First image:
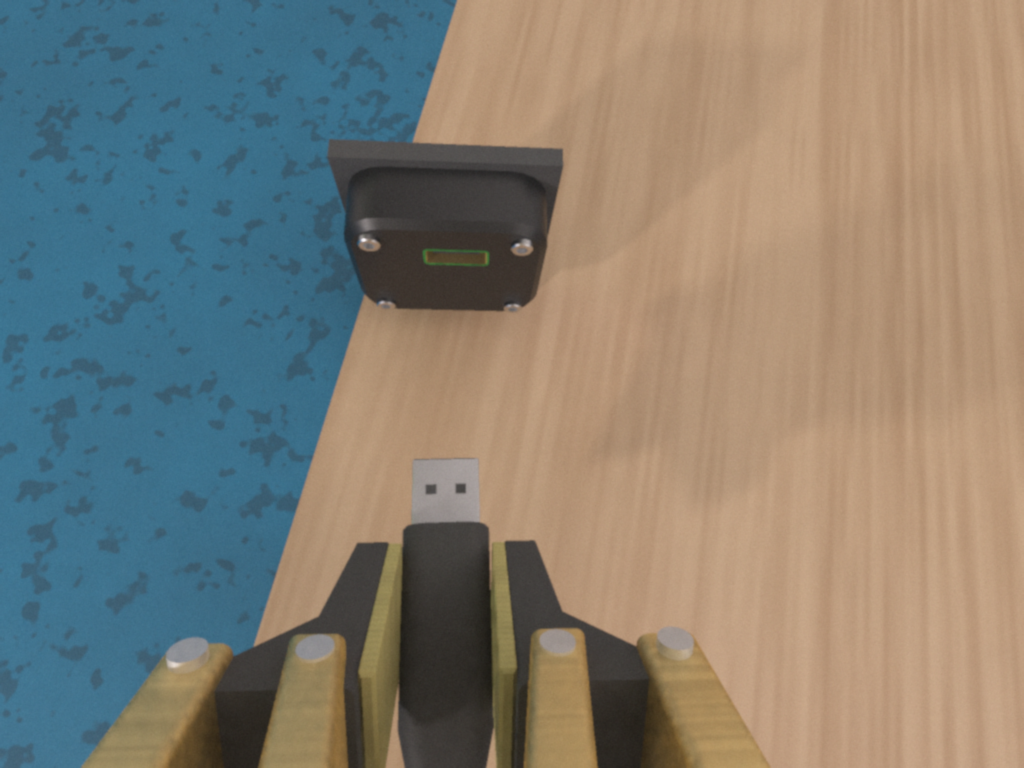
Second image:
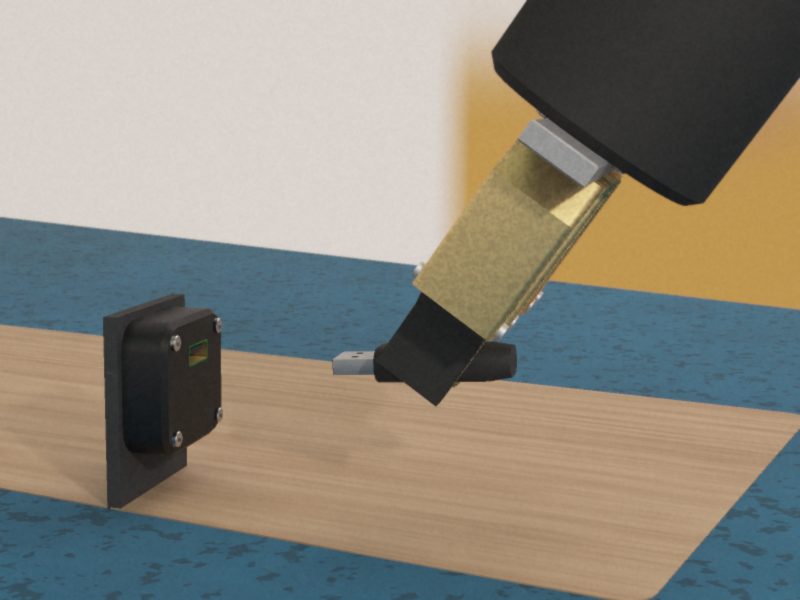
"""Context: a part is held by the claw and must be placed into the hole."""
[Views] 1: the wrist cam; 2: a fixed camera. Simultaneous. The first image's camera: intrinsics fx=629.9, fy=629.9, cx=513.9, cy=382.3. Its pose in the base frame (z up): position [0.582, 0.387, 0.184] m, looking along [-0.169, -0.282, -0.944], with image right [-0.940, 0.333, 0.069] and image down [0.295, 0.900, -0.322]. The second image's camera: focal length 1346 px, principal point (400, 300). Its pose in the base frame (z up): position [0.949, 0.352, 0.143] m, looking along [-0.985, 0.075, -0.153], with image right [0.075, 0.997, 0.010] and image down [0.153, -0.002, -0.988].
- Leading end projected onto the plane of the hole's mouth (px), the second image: (197, 354)
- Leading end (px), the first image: (446, 461)
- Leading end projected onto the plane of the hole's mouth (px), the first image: (451, 258)
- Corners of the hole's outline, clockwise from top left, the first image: (425, 250), (486, 252), (486, 264), (426, 262)
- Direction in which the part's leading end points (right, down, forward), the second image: [-0.97, 0.02, 0.23]
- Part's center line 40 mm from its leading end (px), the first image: (446, 702)
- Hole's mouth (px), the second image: (198, 352)
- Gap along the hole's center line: 43 mm
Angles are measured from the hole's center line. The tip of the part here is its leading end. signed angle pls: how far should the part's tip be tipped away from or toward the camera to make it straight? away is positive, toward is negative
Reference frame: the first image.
-4°
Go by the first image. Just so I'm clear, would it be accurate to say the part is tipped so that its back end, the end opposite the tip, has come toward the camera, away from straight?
Yes
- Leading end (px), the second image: (338, 363)
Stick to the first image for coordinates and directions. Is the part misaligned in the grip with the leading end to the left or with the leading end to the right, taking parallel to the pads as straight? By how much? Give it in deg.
Left, 1°
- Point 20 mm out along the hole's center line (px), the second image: (263, 356)
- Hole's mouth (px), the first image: (456, 257)
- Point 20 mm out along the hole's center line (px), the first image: (454, 347)
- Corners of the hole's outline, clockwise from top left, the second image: (189, 347), (206, 340), (206, 357), (189, 365)
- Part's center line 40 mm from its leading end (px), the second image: (478, 361)
